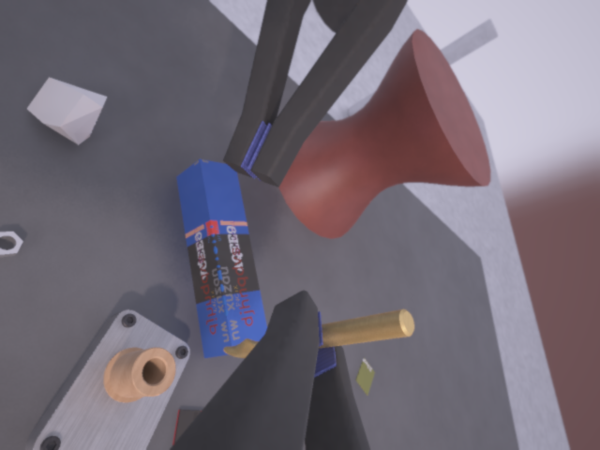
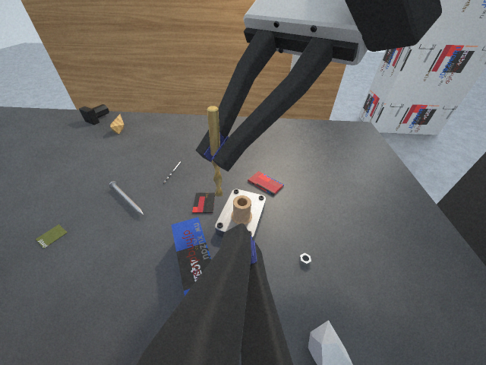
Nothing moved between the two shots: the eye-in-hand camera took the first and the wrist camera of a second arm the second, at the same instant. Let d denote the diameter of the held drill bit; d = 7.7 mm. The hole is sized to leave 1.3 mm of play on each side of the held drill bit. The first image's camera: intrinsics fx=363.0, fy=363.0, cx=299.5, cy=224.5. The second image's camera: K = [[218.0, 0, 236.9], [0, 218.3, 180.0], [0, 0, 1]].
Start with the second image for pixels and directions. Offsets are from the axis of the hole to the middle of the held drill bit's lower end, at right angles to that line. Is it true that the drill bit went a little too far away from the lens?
No
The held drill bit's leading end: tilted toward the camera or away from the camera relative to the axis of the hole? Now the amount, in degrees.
0.0 degrees
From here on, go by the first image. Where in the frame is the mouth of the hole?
[155, 371]
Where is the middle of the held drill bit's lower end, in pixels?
[230, 350]
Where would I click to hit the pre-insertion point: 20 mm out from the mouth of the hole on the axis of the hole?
[180, 367]
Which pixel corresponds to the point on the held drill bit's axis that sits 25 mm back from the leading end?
[269, 344]
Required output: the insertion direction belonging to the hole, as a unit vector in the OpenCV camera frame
[-0.72, 0.31, 0.62]
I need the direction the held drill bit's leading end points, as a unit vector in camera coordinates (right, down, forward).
[-0.72, 0.31, 0.62]
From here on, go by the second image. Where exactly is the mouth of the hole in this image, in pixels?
[242, 201]
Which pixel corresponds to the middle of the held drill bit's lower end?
[218, 195]
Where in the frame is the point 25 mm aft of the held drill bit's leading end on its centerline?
[217, 175]
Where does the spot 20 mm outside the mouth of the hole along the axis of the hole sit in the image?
[242, 187]
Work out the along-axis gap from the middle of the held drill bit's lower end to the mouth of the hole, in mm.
19.4
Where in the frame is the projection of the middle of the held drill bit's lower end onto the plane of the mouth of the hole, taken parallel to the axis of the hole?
[219, 208]
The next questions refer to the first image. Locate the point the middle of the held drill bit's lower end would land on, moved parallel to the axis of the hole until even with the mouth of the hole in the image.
[205, 354]
